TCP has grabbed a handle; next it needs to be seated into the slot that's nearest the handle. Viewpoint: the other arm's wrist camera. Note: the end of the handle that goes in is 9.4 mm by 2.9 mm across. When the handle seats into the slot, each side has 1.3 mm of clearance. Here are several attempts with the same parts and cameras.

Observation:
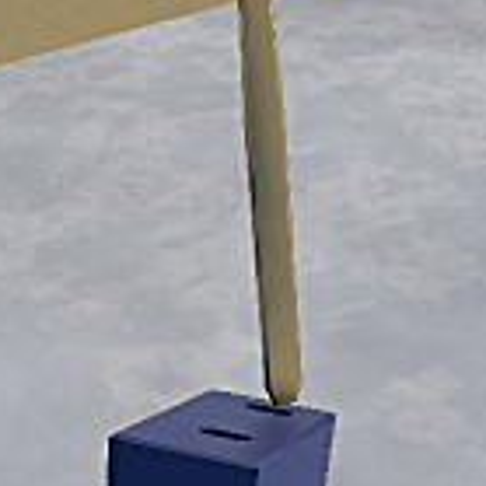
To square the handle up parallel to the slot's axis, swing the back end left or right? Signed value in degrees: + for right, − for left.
11

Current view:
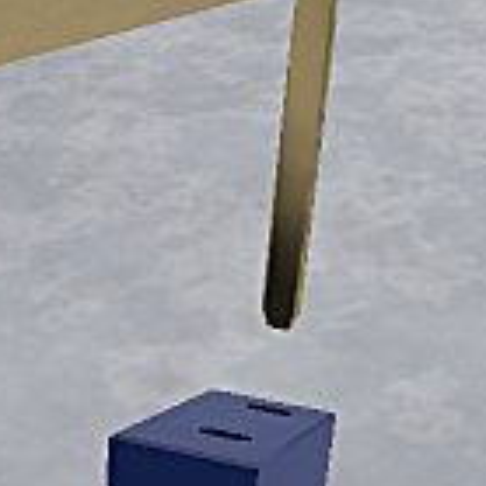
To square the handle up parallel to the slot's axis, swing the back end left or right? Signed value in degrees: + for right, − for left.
0
